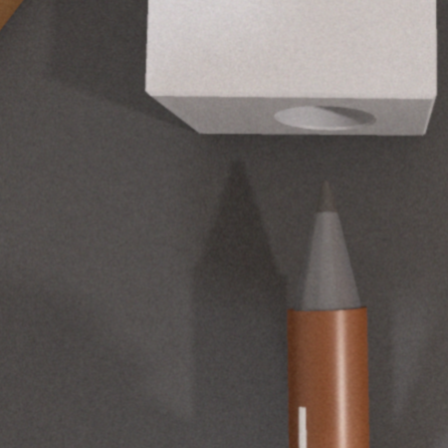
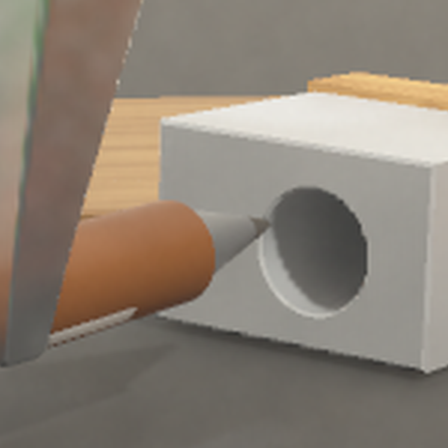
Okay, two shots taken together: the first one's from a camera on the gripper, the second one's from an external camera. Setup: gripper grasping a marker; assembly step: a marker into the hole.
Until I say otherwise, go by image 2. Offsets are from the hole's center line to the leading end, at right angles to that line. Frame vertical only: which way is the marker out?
Toward the top
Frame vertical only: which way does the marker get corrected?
Toward the bottom
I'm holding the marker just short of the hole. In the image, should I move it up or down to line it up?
down
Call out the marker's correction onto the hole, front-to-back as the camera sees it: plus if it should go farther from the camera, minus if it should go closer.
+2.7 mm
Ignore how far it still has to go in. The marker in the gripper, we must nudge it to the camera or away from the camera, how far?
Away from the camera, 2.7 mm.
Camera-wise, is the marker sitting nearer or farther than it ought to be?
nearer
